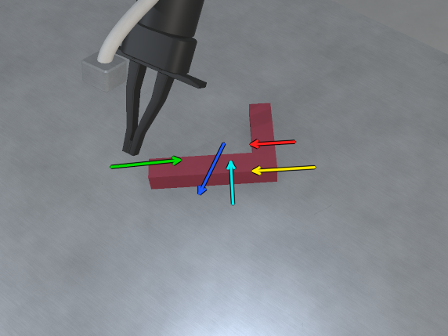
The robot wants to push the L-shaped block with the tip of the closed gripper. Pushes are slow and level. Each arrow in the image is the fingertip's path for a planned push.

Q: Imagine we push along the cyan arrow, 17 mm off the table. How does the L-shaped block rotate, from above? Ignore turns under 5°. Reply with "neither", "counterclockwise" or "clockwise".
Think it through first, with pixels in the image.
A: The push goes from (233, 203) to (230, 162).
In the image, it goes mostly up.
The center of mass is at (230, 157).
The push's line passes through the center of mass.
Pushing up, through the center of mass, slides it with almost no turn.
Answer: neither
